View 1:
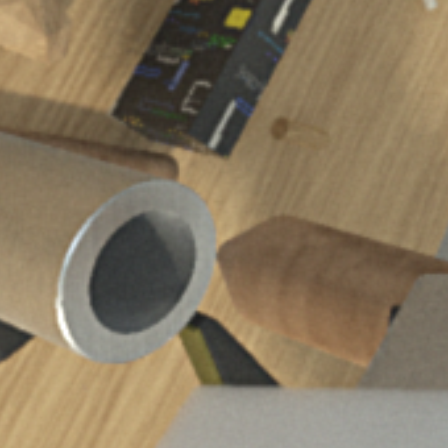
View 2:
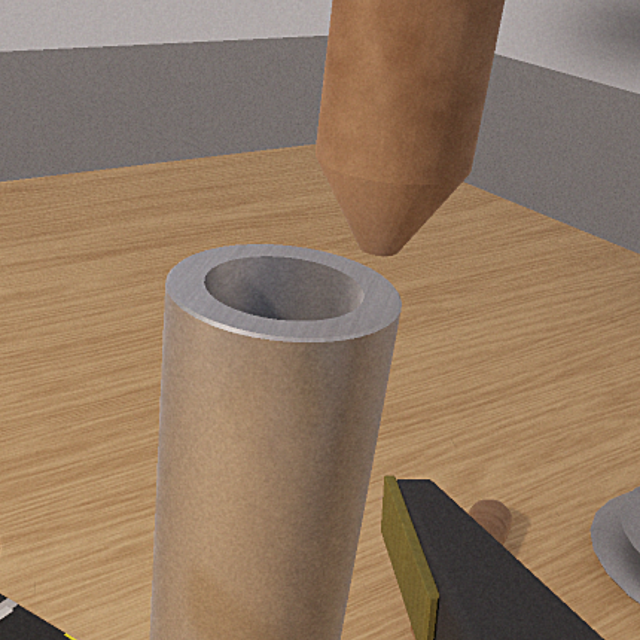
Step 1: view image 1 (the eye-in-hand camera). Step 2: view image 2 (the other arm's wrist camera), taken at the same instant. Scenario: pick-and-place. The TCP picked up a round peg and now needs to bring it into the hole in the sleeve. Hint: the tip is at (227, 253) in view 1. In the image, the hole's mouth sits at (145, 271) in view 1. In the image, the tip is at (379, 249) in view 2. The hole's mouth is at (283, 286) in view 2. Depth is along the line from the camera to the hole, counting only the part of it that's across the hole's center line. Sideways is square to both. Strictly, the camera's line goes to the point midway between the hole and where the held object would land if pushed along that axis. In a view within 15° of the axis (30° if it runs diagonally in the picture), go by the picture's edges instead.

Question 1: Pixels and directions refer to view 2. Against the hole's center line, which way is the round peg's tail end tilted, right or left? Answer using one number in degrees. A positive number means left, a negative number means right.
0.5
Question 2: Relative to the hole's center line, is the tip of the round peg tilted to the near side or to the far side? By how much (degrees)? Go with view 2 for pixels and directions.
0.0 degrees
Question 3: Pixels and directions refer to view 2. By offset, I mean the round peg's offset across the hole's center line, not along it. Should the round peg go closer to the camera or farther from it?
Farther
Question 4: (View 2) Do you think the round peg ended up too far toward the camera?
Yes
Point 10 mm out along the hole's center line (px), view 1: (186, 286)
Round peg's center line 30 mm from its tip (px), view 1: (358, 297)
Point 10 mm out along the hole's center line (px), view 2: (292, 213)
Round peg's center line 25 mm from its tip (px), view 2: (411, 39)
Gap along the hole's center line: 7.0 mm
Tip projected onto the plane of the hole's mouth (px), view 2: (370, 299)
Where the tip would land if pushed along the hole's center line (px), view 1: (199, 244)
